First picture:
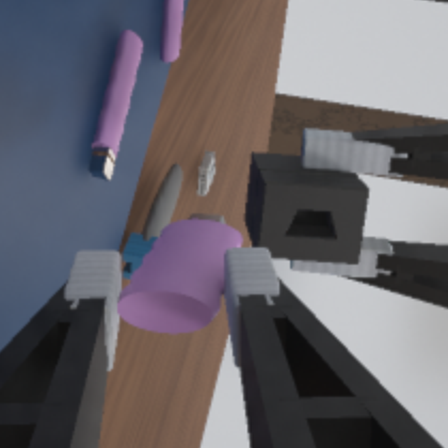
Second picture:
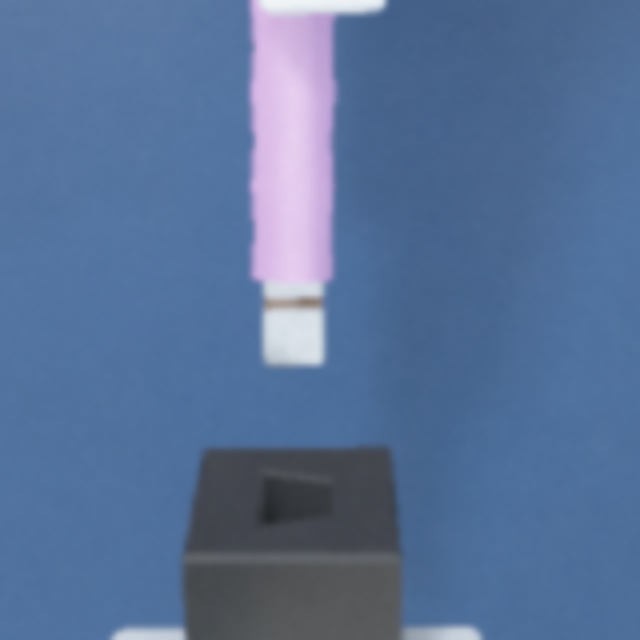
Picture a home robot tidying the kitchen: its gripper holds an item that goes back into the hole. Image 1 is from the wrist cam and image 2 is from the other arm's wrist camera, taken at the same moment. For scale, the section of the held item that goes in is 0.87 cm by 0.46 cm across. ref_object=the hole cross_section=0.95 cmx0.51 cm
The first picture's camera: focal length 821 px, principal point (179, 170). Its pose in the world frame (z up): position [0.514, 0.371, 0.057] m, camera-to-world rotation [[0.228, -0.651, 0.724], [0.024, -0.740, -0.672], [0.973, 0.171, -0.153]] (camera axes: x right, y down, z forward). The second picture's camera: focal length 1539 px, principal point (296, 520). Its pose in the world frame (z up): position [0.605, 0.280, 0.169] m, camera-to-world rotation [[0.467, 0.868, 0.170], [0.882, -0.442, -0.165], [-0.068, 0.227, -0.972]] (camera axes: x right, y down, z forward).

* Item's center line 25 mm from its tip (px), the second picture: (292, 47)
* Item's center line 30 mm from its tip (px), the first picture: (177, 286)

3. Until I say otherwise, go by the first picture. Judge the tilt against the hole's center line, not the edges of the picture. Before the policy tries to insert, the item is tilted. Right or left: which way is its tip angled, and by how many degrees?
Right, 10 degrees
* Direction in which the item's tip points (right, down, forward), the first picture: [0.18, -0.23, 0.96]

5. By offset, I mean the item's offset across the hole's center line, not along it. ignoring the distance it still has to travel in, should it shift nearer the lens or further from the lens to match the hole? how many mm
further from the lens, 7.7 mm

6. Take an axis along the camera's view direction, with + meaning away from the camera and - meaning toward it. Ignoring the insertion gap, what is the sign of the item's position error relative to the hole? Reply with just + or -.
-
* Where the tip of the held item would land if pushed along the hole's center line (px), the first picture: (206, 219)
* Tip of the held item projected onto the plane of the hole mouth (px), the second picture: (292, 400)
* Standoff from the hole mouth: 3.7 mm
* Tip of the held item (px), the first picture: (207, 225)
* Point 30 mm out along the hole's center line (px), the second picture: (287, 74)

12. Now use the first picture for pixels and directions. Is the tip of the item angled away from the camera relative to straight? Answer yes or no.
yes
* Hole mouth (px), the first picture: (312, 224)

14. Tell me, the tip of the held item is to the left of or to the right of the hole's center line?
Left
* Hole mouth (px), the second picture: (294, 496)
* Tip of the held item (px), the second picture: (292, 359)
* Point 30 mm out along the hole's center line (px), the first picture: (347, 288)
